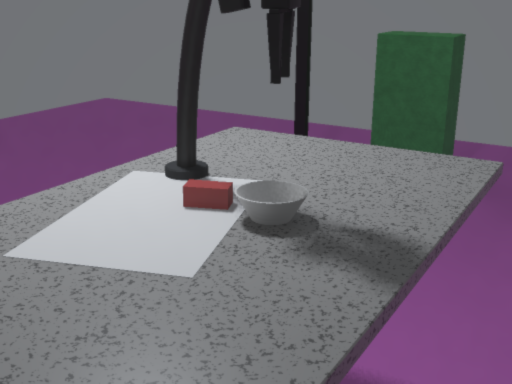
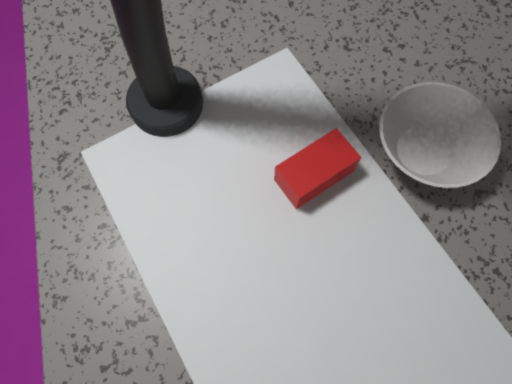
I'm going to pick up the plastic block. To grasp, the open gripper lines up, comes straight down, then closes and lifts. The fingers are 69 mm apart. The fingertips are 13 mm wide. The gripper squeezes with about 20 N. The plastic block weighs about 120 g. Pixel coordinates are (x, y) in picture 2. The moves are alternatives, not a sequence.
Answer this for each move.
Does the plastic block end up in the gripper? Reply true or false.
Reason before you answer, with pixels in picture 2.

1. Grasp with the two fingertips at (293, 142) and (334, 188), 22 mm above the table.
Way in: clear.
The fingers overlap it by 16 mm from their tips.
Width at the pads: 43 mm
Once gripped, the pads press on it head-on.
Weight: about 120 g
Center of mass: (316, 169), 1 mm horizontally from the middle of where it's gripped
The pads can hold that.
Answer: true

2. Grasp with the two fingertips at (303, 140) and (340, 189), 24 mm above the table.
Way in: clear.
The fingers overlap it by 14 mm from their tips.
Width at the pads: 42 mm
Once gripped, the pads press on it head-on.
Weight: about 120 g
Center of mass: (316, 169), 7 mm horizontally from the middle of where it's gripped
The pads can hold that.
Answer: true

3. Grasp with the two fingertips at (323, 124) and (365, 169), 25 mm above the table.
Way in: clear.
The fingers overlap it by 13 mm from their tips.
Width at the pads: 42 mm
Once gripped, the pads press on it head-on.
Weight: about 120 g
Center of mass: (316, 169), 38 mm horizontally from the middle of where it's gripped
The pads can hold that.
Answer: true

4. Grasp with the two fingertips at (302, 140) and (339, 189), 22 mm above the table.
Way in: clear.
The fingers overlap it by 15 mm from their tips.
Width at the pads: 42 mm
Once gripped, the pads press on it head-on.
Weight: about 120 g
Center of mass: (316, 169), 6 mm horizontally from the middle of where it's gripped
The pads can hold that.
Answer: true

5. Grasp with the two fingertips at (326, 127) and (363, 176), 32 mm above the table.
Way in: clear.
The fingers overlap it by 6 mm from their tips.
Width at the pads: 42 mm
Once gripped, the pads press on it head-on.
Weight: about 120 g
Center of mass: (316, 169), 34 mm horizontally from the middle of where it's gripped
The pads can hold that.
Answer: true

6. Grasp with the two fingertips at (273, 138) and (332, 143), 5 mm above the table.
Way in: a finger hits the plastic block at (338, 134).
Answer: false
